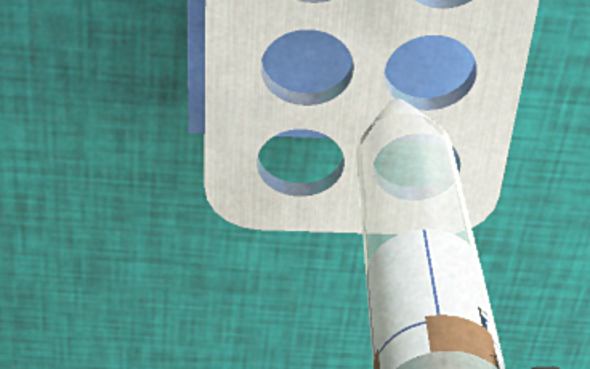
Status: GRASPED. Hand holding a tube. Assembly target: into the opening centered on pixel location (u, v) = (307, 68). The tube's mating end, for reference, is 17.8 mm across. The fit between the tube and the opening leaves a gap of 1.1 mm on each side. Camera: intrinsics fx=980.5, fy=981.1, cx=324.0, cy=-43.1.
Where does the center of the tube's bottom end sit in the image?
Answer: (396, 108)
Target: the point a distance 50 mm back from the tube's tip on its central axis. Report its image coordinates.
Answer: (424, 282)
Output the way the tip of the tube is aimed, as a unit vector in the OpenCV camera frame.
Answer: [-0.02, -0.40, 0.92]
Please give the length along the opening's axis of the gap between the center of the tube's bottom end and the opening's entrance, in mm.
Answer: 13 mm
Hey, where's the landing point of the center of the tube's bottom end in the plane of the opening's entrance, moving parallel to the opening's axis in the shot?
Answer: (391, 68)
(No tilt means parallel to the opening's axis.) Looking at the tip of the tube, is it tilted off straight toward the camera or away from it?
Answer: Away
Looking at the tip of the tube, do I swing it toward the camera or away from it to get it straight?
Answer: Toward
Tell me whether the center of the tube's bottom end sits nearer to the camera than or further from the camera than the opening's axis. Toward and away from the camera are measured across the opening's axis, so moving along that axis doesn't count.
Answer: Further
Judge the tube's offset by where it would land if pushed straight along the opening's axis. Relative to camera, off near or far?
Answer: Far
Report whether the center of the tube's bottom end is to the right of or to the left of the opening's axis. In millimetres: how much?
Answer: Right, 18 mm
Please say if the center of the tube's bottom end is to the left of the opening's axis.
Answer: No
